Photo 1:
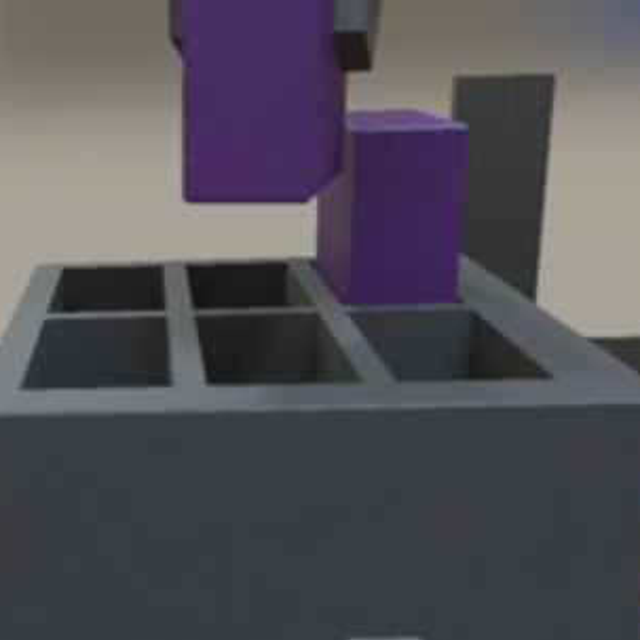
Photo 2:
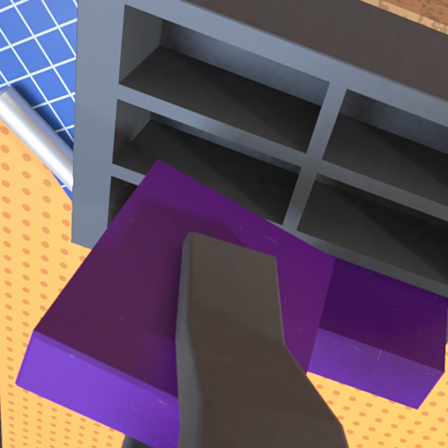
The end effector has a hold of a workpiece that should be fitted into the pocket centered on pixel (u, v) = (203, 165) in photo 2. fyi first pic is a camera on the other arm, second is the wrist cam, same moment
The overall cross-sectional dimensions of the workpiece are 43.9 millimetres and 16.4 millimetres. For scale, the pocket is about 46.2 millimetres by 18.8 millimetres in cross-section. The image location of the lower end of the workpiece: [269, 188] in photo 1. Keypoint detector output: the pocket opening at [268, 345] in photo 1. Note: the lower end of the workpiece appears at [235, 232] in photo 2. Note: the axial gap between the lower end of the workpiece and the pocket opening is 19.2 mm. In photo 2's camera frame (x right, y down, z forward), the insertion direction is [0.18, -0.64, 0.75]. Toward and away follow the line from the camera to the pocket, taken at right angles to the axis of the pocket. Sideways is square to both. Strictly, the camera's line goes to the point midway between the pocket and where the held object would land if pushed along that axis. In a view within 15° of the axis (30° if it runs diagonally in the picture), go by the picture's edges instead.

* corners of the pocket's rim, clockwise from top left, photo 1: [193, 314], [318, 311], [364, 383], [206, 386]

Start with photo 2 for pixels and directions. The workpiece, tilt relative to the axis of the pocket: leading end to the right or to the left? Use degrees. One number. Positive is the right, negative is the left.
-1
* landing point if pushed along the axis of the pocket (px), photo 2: [257, 188]
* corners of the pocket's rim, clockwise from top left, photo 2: [117, 98], [301, 167], [282, 225], [111, 163]
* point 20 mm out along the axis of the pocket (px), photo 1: [271, 193]
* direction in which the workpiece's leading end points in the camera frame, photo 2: [0.17, -0.65, 0.74]
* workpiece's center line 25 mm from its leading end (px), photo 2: [200, 308]

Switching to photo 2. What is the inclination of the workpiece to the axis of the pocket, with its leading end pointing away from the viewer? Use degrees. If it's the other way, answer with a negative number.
0
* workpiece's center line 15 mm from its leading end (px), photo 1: [272, 75]
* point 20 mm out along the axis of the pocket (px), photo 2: [174, 210]
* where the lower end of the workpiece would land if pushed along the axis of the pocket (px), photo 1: [267, 324]

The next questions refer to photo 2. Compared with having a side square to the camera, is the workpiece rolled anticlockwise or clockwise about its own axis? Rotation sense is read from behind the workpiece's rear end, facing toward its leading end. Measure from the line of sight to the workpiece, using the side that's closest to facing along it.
clockwise

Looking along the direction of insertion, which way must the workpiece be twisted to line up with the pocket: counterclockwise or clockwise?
counterclockwise

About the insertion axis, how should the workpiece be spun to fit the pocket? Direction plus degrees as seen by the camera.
CCW 13°
